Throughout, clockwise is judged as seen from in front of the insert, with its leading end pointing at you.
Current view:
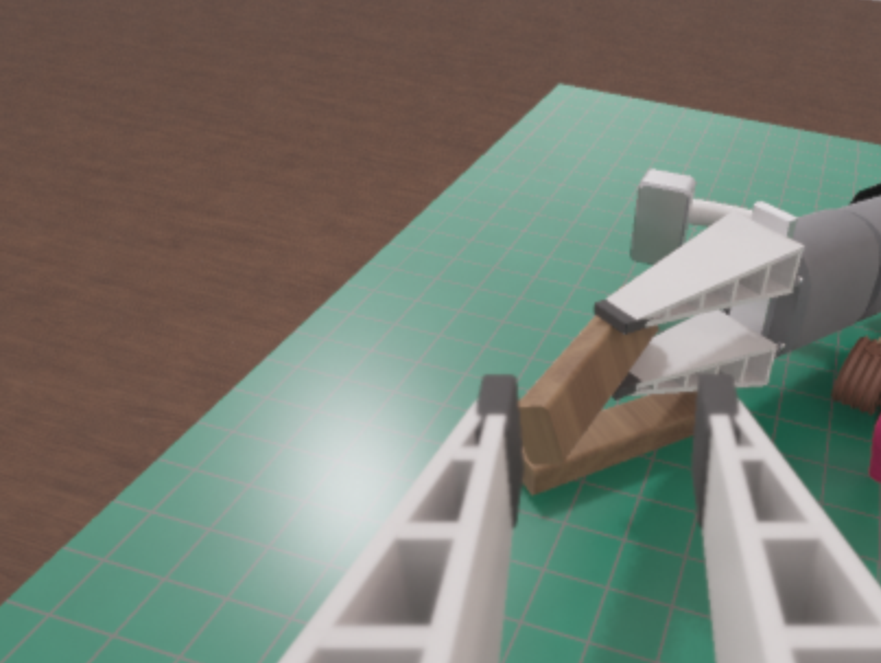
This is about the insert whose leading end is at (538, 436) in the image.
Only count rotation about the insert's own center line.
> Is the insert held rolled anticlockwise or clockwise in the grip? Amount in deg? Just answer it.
Anticlockwise, 21°
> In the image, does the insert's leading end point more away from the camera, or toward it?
Toward
